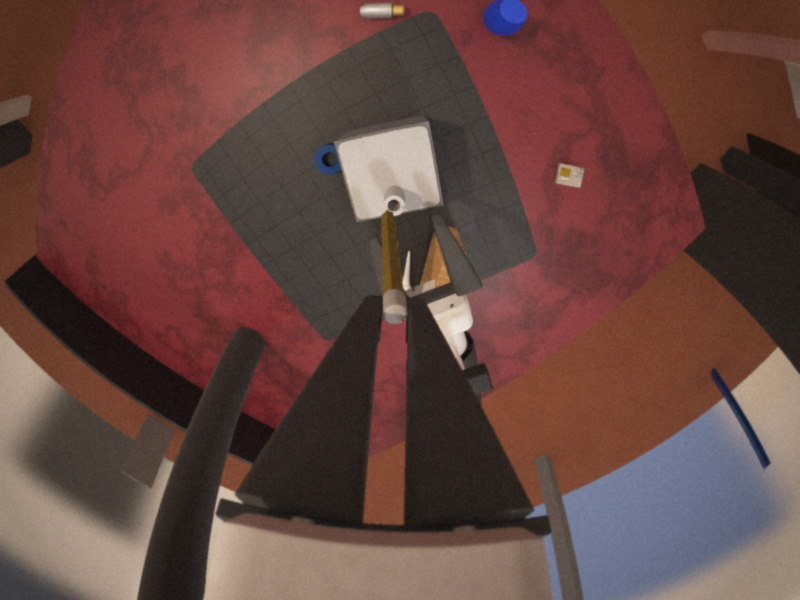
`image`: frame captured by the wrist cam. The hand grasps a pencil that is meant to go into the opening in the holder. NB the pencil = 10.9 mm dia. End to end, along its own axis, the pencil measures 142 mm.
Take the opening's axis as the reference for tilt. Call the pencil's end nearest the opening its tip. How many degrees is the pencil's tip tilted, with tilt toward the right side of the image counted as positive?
-3°

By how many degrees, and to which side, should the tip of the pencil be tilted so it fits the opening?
3° to the right

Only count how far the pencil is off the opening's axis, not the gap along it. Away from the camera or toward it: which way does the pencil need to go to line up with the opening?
away

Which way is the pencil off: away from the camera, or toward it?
toward

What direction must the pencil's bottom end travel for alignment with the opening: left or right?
Right

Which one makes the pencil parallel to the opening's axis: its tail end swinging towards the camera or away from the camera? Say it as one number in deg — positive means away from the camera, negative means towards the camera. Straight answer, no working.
1

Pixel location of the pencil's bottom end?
[387, 209]

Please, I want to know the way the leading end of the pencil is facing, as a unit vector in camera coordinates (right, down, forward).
[-0.06, -0.57, 0.82]

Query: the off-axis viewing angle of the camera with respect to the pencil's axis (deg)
19°

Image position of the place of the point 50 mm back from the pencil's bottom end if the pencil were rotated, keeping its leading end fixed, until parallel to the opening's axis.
[384, 234]

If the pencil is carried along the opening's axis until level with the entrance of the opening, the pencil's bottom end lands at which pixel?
[388, 201]
